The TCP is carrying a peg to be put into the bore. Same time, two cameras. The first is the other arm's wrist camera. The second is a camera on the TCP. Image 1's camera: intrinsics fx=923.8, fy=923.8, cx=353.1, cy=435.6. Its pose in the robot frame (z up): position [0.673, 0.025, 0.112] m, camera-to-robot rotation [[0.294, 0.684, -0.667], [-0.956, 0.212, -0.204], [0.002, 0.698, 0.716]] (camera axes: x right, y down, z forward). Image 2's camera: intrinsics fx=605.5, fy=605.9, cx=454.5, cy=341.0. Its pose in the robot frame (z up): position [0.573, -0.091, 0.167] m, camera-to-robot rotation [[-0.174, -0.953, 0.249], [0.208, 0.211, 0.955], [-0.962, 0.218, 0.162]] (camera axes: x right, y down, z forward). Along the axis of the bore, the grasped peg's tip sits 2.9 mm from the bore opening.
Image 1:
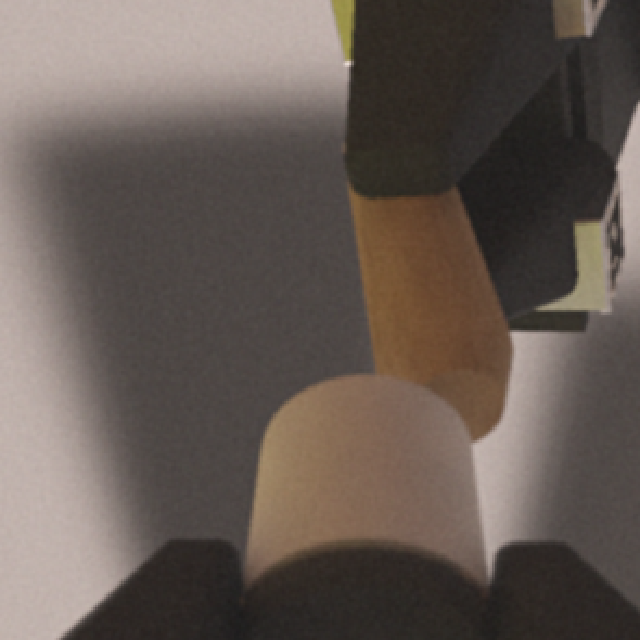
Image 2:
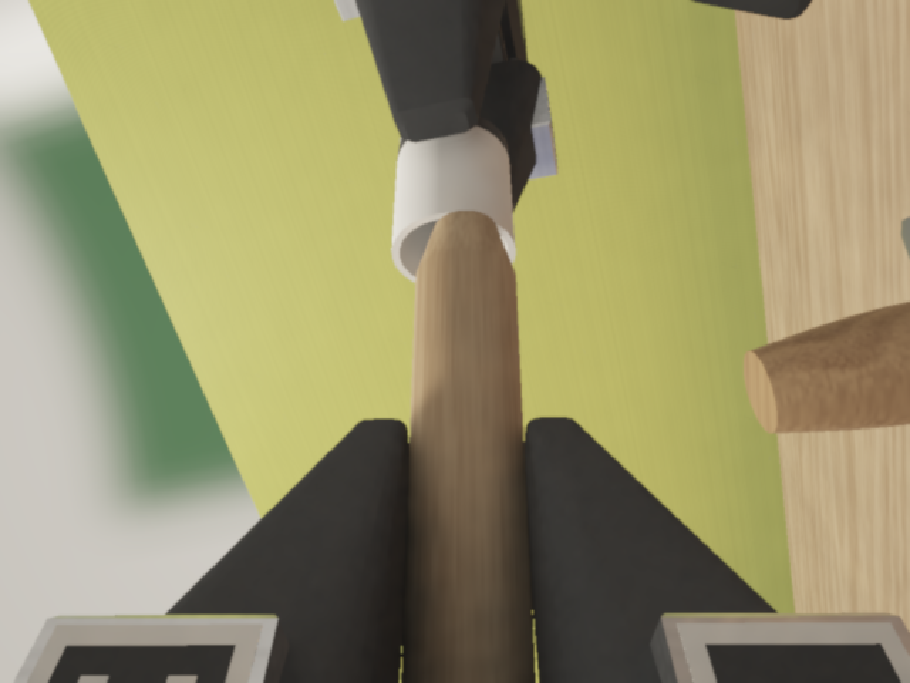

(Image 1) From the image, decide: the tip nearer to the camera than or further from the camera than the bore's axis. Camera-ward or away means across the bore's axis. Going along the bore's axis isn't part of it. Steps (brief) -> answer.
Image 1: tip at [457, 409], bore at [367, 459]
Image 2: tip at [465, 229], bore at [453, 255]
Let g be the gap along the axis, d the offset away from image 1's camera, and s the offset to the right in image 1
s ≈ 9.4 mm
In image 1 it looks 5.1 mm out along the axis: 0.66 g - 0.75 d + 0.06 s = 5.1
In image 2 it looks -3.9 mm out along the axis: 0.78 g + 0.11 d - 0.62 s = -3.9
Solving: g = 3.0 mm, d = -3.4 mm
Answer: nearer
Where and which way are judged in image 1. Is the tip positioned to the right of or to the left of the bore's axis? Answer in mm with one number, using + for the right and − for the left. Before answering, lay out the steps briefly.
Tip at [457, 409], bore at [367, 459]
Gap along the axis ≈ 2.9 mm
Pushed straight in, it lands at [459, 428]
Its miss has a component of 94.1 px to the right
Scale that way ≈ 10.04 px/mm
Offset = 94.1 / 10.04 = 9.4 mm
Answer: 9.4
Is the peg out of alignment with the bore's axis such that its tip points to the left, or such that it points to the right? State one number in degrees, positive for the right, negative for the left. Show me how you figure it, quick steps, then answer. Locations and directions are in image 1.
Tip at [457, 409]
30 mm back along its center line: [421, 267]
If it were straight, that would be at [440, 261]
The difference has a component of 19.5 px to the left
At about 7.98 px/mm, that's 19.5 / 7.98 = 2.4 mm
Its rear end leans asin(2.4 / 30) = 5° that way, so its tip points to the right
Answer: 5
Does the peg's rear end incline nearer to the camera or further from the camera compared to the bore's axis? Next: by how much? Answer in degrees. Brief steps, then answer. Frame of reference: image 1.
Tip at [457, 409]
30 mm back along its center line: [421, 267]
If it were straight, that would be at [440, 261]
The difference has a component of 4.5 px further from the camera
At about 7.02 px/mm, that's 4.5 / 7.02 = 0.6 mm
Its rear end leans asin(0.6 / 30) = 1° that way, so its tip points nearer to the camera
Answer: further, 1°
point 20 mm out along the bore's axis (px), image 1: [367, 347]
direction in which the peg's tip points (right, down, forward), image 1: [0.06, 0.62, -0.78]
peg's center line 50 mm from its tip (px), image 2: [467, 570]
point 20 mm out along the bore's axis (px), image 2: [454, 356]
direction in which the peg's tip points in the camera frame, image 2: [0.00, -0.90, 0.44]
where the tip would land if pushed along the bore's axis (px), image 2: [465, 216]
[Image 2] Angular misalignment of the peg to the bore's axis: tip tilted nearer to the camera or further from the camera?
nearer
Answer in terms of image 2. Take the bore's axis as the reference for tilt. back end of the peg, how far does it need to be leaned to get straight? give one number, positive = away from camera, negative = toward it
-5°
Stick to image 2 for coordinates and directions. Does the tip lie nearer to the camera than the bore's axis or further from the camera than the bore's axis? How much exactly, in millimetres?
nearer, 9.8 mm
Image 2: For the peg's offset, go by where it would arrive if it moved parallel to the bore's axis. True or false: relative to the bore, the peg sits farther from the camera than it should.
False
